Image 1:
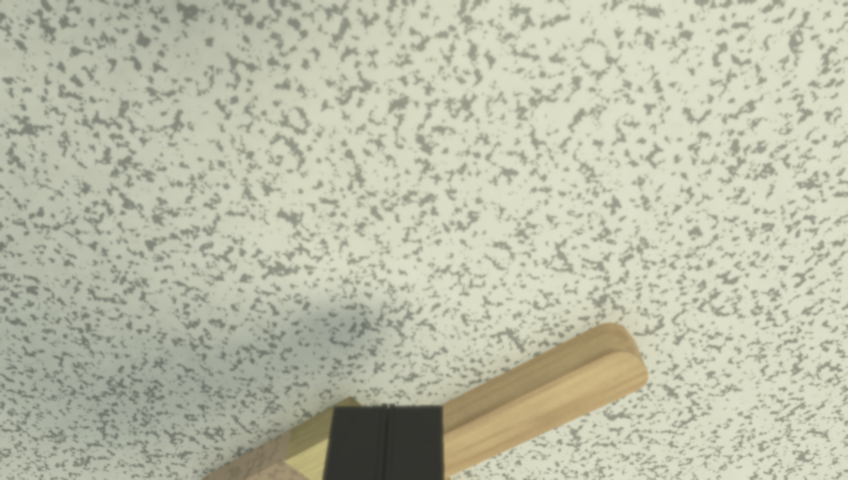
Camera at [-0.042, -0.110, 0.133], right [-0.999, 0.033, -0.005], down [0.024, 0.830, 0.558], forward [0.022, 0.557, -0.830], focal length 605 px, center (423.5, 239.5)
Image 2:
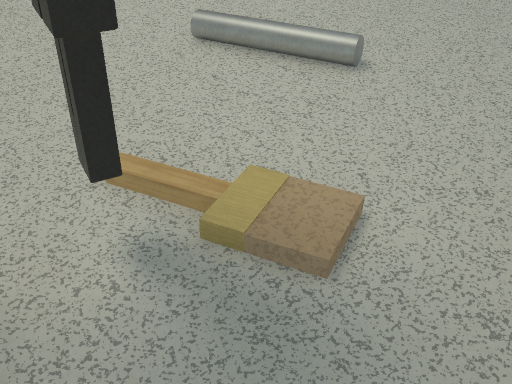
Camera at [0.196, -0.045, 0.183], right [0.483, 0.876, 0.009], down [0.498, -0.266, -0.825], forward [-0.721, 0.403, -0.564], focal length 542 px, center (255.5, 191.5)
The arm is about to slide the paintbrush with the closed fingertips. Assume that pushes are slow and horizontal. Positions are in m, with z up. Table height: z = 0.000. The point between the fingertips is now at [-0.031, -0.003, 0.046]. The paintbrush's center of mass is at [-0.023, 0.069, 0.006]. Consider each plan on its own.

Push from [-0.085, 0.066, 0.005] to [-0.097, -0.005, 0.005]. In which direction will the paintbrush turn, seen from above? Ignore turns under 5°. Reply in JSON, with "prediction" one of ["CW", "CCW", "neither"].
{"prediction": "CCW"}

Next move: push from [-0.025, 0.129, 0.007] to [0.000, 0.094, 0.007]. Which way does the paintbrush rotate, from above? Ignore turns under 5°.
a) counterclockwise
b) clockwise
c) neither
b

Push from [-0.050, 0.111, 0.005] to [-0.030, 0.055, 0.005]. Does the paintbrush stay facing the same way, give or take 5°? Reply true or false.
false

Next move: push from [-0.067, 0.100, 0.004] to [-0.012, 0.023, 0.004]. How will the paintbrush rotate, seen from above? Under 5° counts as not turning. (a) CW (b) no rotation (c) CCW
c

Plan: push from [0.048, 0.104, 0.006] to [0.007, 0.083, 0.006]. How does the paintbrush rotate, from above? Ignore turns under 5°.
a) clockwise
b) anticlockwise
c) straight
c

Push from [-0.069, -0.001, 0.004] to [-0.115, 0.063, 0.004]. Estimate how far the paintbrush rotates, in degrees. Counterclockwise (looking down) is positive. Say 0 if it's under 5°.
-34

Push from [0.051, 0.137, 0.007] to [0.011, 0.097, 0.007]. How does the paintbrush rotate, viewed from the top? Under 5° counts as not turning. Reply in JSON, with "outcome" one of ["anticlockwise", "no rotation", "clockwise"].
{"outcome": "no rotation"}
